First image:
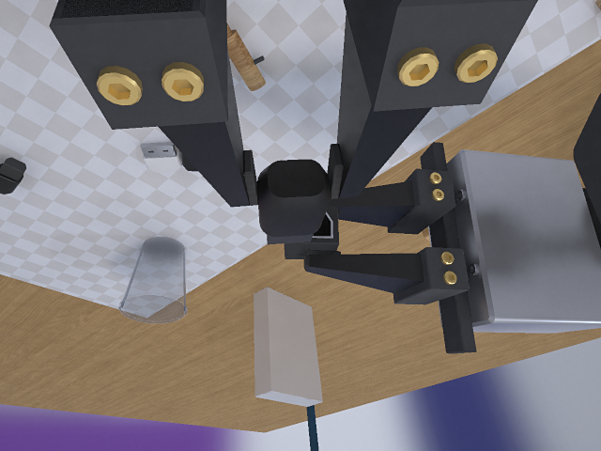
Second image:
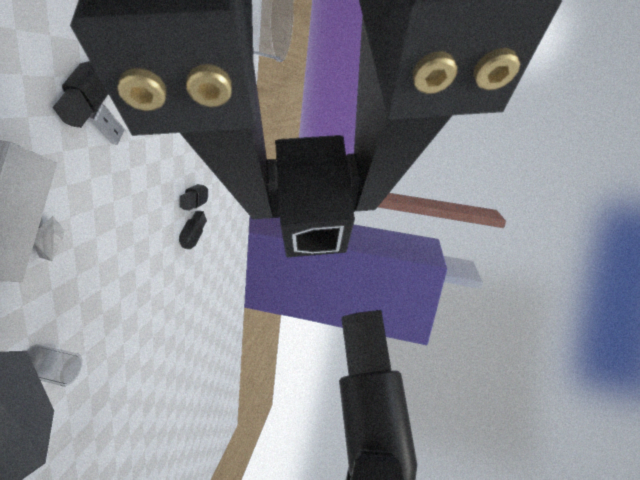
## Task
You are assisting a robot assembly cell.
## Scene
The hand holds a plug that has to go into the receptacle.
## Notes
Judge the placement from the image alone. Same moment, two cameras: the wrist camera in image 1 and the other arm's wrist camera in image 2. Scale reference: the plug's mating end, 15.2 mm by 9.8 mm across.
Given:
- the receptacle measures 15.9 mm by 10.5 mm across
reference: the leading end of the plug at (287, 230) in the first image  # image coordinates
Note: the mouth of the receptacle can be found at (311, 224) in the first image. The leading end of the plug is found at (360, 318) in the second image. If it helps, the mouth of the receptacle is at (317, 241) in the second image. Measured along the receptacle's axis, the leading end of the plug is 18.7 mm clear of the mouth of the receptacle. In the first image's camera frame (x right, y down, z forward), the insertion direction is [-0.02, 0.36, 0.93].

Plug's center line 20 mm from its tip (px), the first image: (291, 207)
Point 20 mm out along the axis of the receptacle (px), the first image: (314, 203)
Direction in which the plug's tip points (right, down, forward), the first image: [-0.09, 0.35, 0.93]
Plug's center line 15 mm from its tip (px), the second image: (369, 380)
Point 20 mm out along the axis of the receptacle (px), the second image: (325, 321)
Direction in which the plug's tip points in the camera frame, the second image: [-0.10, -0.91, 0.41]
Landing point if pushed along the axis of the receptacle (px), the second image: (351, 250)
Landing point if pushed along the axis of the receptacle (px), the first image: (288, 246)
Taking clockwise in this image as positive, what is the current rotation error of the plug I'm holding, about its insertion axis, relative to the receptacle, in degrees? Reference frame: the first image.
-6°
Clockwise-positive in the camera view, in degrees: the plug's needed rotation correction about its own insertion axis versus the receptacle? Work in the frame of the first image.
6°
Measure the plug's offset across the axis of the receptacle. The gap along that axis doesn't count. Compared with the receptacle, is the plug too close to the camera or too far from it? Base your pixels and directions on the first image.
Too close
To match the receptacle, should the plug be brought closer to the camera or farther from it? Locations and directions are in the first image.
Farther
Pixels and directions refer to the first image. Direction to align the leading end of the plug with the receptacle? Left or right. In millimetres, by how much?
Right, 8.8 mm
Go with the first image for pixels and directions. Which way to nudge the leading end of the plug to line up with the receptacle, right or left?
Right
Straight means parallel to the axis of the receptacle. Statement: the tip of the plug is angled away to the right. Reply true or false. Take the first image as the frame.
false
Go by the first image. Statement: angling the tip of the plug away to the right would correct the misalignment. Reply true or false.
true
